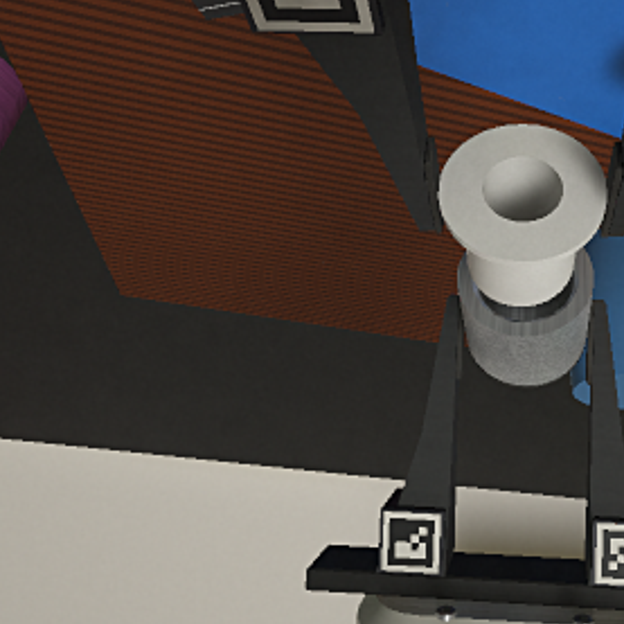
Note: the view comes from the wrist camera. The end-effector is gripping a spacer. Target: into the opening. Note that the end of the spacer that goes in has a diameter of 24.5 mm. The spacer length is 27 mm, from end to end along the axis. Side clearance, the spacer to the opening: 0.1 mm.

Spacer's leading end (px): [520, 258]
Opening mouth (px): [525, 275]
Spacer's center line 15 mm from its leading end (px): [521, 223]
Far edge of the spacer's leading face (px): [519, 214]
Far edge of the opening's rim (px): [524, 235]
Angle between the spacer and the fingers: 0 degrees
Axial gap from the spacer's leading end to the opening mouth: 13.0 mm
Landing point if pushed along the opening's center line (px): [521, 288]
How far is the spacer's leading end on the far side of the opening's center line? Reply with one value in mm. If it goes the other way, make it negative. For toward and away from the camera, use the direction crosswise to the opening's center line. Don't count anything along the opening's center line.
-3.9
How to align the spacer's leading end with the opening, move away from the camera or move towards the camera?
Away
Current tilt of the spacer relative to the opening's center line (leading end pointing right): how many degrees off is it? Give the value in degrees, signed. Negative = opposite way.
-2
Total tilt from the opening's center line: 4 degrees
